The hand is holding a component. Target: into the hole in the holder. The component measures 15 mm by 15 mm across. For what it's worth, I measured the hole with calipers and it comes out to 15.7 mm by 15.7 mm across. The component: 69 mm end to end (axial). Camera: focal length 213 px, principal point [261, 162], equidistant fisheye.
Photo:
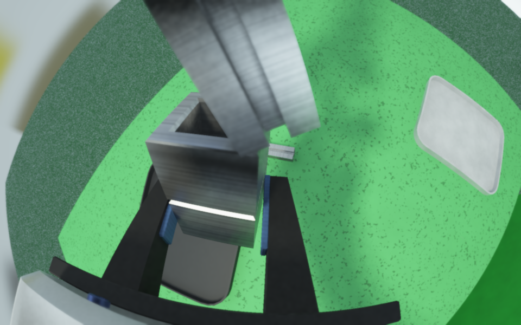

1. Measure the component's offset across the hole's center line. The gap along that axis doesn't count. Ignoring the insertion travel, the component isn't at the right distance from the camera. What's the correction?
Move it farther from the camera.
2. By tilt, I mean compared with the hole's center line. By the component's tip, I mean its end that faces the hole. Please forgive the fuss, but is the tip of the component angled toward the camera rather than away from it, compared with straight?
No
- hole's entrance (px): [215, 115]
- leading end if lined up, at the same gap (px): [214, 98]
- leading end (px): [272, 118]
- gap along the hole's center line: 4 mm
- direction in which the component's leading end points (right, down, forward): [0.36, 0.63, 0.69]
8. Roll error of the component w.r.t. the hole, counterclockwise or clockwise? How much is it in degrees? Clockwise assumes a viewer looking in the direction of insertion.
counterclockwise, 17°
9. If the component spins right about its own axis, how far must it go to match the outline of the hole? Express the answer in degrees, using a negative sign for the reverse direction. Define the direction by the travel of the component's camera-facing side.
-17
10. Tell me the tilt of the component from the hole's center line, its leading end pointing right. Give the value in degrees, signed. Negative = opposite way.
+24
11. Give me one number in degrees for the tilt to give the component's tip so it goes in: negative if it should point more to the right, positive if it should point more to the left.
+24°
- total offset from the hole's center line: 16 mm
